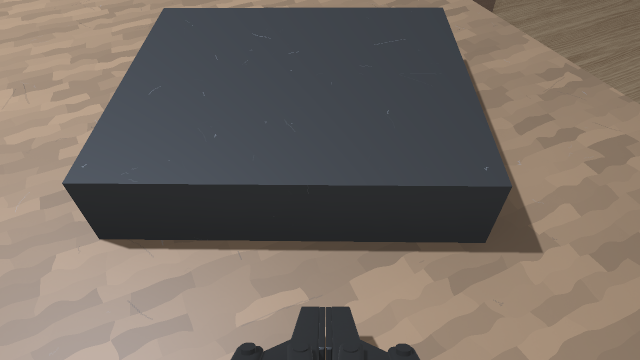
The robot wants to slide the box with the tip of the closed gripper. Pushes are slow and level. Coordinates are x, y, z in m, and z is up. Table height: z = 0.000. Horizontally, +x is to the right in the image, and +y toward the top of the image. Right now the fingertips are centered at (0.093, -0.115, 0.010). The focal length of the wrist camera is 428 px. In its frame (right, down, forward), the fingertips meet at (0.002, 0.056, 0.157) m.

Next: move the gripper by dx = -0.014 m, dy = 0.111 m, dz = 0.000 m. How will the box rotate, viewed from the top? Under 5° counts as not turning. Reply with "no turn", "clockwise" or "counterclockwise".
no turn

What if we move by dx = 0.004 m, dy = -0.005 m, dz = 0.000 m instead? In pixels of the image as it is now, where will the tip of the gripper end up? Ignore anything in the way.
(337, 345)

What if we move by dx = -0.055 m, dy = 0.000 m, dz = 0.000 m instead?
(175, 332)

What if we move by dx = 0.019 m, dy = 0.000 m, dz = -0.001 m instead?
(376, 333)

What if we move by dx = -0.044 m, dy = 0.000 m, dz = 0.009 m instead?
(199, 320)
